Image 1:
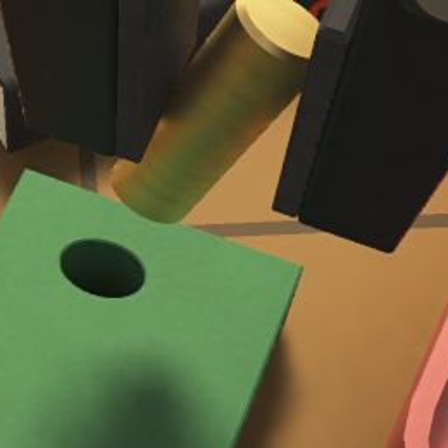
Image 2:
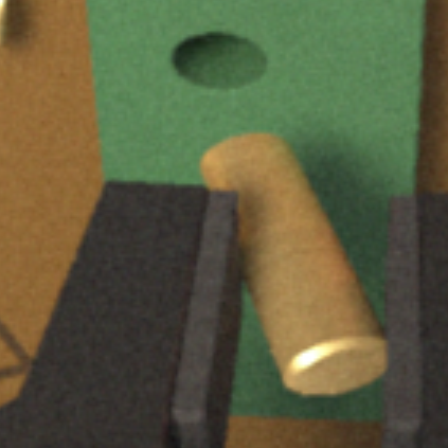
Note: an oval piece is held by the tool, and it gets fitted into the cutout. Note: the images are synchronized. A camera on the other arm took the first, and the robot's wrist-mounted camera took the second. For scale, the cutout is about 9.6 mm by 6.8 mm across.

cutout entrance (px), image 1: (102, 268)
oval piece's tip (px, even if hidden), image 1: (146, 194)
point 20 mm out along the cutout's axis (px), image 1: (109, 150)
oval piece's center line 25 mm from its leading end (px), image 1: (270, 45)
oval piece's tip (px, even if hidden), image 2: (245, 156)
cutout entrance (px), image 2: (219, 63)
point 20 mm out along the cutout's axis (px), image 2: (192, 185)
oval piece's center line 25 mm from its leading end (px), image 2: (331, 346)
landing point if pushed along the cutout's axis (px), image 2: (260, 64)
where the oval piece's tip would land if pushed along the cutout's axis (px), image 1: (137, 281)

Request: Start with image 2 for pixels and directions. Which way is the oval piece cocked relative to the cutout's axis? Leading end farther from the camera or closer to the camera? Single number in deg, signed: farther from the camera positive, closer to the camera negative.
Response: 4

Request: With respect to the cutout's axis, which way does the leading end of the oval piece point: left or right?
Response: left

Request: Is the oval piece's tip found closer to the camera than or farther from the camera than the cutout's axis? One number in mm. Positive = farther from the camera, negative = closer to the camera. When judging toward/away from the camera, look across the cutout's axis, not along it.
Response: -0.7

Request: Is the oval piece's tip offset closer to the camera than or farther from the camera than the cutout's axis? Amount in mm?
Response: closer, 0.7 mm

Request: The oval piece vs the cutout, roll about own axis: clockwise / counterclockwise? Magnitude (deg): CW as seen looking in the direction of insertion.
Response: 0 degrees

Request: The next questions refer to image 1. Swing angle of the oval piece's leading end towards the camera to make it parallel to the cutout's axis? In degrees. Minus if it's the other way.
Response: 6

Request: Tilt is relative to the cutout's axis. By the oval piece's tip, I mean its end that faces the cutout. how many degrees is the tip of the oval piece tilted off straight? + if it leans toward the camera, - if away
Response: -6°

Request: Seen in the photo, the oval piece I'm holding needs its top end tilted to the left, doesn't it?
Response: Yes

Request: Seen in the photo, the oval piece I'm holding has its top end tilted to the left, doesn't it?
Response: No
